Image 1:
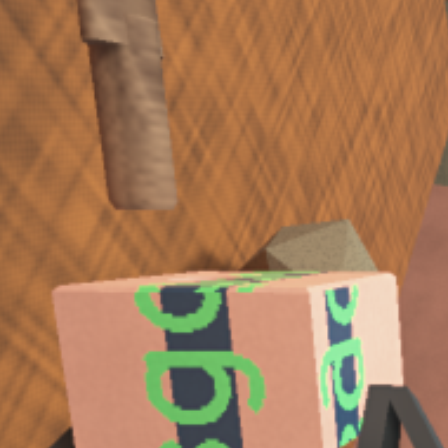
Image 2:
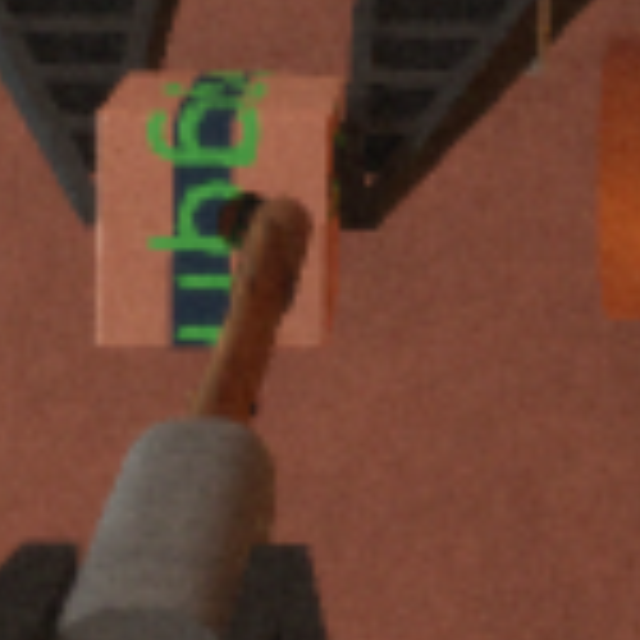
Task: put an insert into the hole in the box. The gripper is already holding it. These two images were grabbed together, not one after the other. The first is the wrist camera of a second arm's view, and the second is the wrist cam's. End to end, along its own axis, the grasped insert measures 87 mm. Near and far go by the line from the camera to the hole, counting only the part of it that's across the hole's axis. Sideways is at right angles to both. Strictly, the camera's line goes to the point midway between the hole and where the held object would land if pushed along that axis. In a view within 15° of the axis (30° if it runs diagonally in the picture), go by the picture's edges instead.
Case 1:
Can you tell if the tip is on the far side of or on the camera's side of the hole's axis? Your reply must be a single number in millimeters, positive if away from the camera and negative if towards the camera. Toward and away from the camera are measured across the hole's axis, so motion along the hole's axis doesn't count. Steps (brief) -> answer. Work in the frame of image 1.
Image 1: tip at [144, 209], hole at [205, 278]
Image 2: tip at [283, 223], hole at [250, 223]
Let g be the gap along the axis, d the offset away from image 1's camera, and s the offset to the right in image 1
s ≈ -5.0 mm
In image 1 it looks 7.5 mm out along the axis: 1.0 g + 0.06 d = 7.5
In image 2 it looks 3.3 mm across the axis (right is positive): 0.75 d - 0.66 s = 3.3
Solving: g = 7.5 mm, d = 0.0 mm
=> 0.0

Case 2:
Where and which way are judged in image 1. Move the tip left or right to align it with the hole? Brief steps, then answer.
Tip at [144, 209], hole at [205, 278]
Gap along the axis ≈ 7.5 mm
Pushed straight in, it lands at [153, 279]
Its miss has a component of 52.3 px left
Scale that way ≈ 10.39 px/mm
Offset = 52.3 / 10.39 = 5.0 mm
=> right
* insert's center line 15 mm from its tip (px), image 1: [126, 61]
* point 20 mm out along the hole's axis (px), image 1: [184, 90]
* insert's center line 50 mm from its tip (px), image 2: [219, 431]
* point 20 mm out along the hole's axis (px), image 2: [226, 289]
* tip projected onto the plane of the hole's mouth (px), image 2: [290, 201]

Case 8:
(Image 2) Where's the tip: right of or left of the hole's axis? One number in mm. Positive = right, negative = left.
+3.4

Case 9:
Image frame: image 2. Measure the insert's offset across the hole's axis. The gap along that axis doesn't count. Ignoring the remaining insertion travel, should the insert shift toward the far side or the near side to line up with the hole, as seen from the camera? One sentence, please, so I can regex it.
It should shift toward the far side.

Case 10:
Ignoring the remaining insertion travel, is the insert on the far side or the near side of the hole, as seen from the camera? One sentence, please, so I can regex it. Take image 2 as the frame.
It is on the near side.
